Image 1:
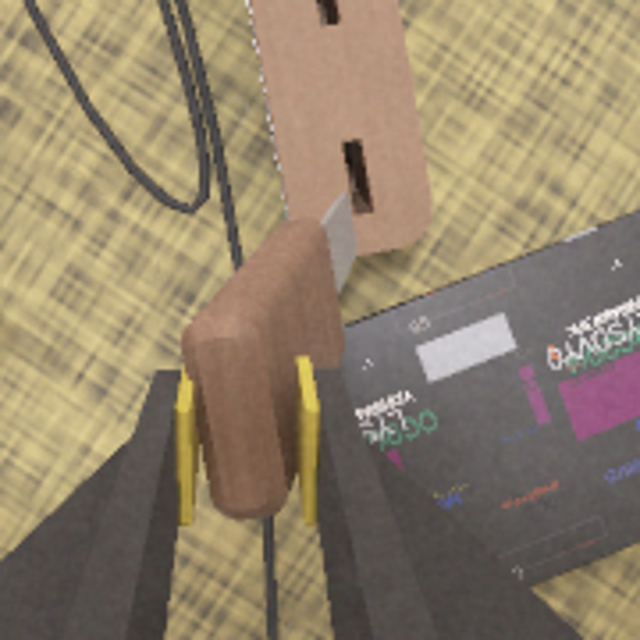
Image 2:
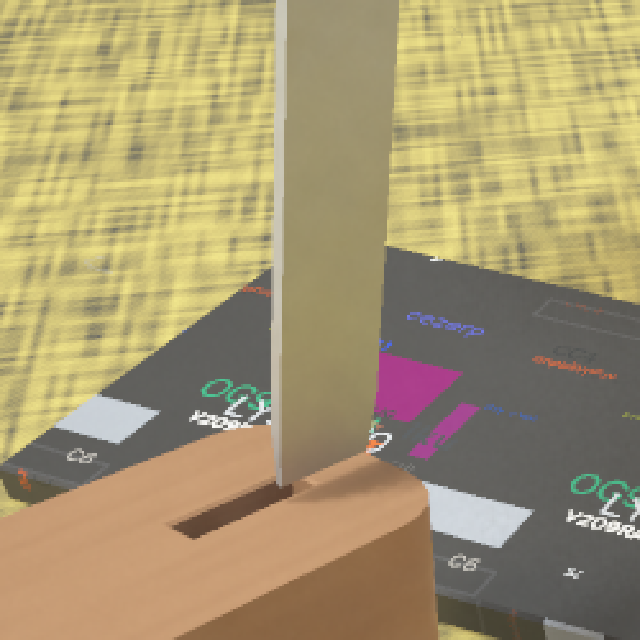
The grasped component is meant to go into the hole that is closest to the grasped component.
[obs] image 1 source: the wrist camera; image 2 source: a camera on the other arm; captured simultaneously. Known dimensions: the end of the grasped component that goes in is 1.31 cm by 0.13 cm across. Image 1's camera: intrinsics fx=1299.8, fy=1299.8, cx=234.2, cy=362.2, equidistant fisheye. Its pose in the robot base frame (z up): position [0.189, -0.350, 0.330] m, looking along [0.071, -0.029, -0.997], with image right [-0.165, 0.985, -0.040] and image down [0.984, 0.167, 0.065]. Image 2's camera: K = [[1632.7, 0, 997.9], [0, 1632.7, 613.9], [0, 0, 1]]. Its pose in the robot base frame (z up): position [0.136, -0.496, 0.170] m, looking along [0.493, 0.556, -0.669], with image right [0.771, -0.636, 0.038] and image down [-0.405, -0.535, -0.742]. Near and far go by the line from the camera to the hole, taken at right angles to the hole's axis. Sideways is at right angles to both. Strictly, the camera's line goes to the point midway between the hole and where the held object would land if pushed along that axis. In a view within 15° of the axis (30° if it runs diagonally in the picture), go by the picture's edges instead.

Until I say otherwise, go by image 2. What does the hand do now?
Tilt the grasped component's tail end 6° to the left and 8° further from the camera, pivoting on its tip. Shift the grasped component 8.4 mm to the left and 2.5 mm nearer to the camera. Then guide it straight in.
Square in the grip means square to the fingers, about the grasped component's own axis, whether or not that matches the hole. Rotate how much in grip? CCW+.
-10°
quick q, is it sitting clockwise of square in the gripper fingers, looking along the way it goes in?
no
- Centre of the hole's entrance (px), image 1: (358, 178)
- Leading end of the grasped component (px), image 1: (351, 220)
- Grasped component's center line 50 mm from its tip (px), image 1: (324, 266)
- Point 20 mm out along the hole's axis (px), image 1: (366, 187)
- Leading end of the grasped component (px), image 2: (323, 467)
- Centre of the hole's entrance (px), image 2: (244, 503)
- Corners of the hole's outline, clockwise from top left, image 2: (168, 524), (290, 471), (315, 483), (194, 537)
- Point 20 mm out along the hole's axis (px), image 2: (220, 334)
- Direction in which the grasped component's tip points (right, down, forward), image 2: [-0.28, 0.75, 0.60]
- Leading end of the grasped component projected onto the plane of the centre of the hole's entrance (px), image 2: (325, 485)
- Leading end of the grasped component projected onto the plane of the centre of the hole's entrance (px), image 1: (350, 218)
